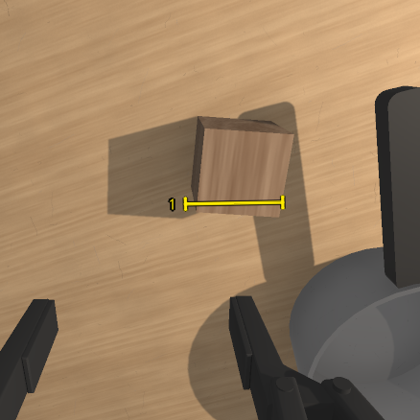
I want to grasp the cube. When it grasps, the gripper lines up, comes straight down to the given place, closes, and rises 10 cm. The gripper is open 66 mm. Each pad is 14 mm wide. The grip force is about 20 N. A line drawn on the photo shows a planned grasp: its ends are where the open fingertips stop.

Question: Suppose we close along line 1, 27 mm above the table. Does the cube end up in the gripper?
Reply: Yes.
